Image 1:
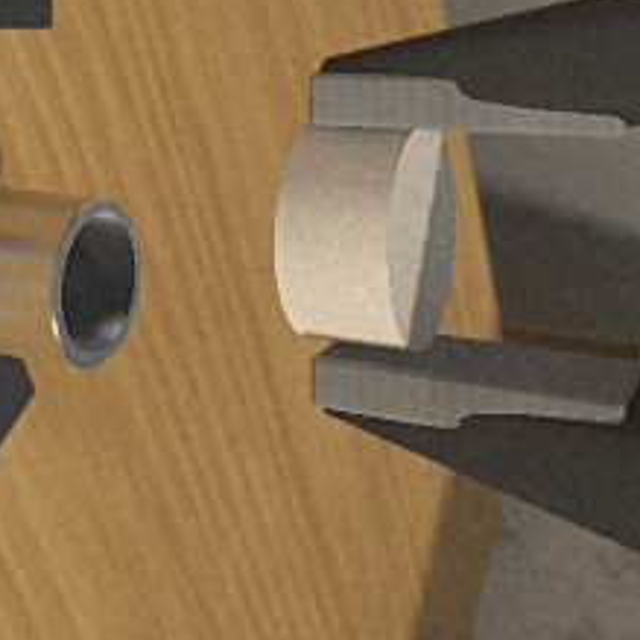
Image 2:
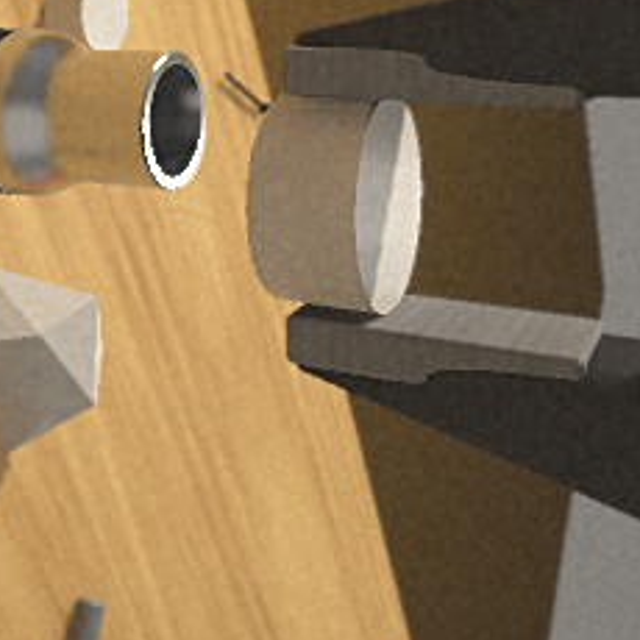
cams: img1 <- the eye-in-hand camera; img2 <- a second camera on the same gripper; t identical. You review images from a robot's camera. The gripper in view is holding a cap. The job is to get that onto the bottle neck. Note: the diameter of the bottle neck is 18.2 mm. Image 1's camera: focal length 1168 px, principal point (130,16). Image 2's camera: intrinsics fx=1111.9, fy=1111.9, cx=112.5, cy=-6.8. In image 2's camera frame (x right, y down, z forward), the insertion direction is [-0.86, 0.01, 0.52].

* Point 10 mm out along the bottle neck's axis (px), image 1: (181,293)
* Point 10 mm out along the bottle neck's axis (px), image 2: (246,124)
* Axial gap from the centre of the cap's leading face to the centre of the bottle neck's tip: 20.1 mm
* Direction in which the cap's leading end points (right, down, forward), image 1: [-0.86, 0.01, 0.52]
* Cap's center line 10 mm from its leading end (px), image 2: (373,201)
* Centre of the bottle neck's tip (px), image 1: (100,282)
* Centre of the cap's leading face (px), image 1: (315,226)
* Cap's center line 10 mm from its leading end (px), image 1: (406,234)

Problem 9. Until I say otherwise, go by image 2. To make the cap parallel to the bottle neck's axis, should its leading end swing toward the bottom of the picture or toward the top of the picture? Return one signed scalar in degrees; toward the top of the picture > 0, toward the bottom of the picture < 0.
0
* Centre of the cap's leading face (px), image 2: (286,193)

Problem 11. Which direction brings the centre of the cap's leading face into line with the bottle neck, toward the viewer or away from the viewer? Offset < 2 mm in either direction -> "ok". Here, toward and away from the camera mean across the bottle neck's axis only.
Away

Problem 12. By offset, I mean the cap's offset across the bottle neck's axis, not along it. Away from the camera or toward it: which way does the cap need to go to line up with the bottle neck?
away
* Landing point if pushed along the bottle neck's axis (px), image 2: (132,178)
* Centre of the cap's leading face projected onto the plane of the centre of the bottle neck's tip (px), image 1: (153,211)
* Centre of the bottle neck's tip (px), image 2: (176,120)
